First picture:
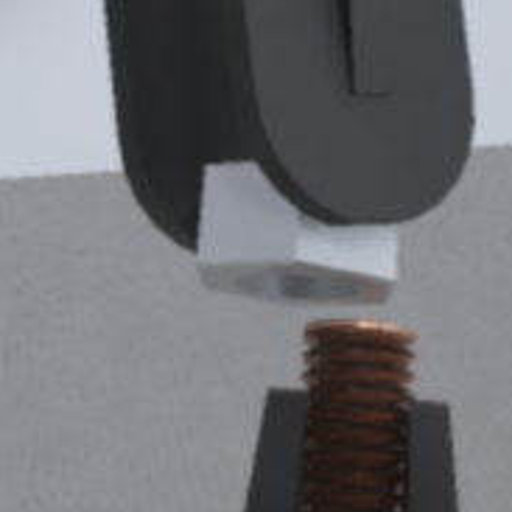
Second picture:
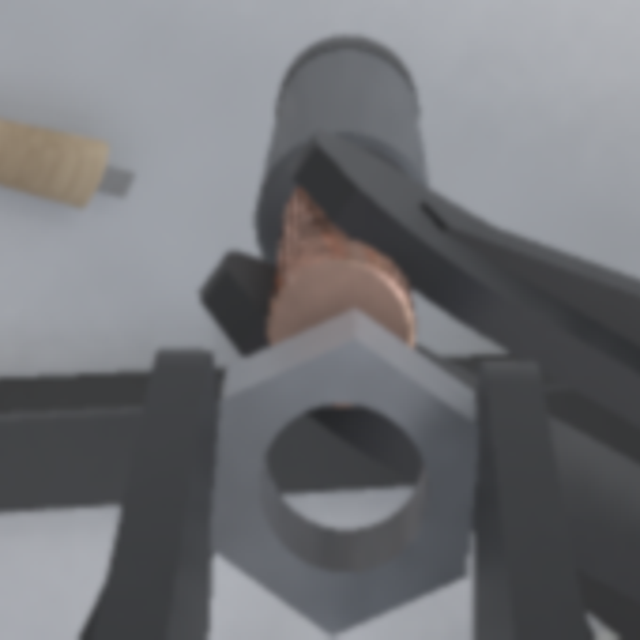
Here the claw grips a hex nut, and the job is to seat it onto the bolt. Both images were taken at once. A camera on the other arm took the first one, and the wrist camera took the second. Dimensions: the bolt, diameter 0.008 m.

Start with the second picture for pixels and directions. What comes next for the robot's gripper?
Shift the hex nut 5.6 mm toward the top of the picture. Then slide it straight on.
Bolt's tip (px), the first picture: (360, 329)
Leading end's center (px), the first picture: (295, 287)
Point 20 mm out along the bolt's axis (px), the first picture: (375, 47)
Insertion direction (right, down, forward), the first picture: [-0.10, 0.91, -0.40]
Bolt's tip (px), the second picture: (341, 332)
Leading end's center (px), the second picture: (344, 448)
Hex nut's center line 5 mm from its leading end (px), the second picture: (343, 477)
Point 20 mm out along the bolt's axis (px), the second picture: (338, 440)
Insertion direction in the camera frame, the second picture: [0.09, 0.02, 1.00]
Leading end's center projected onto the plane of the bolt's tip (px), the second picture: (344, 438)
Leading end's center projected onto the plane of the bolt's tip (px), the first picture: (293, 314)
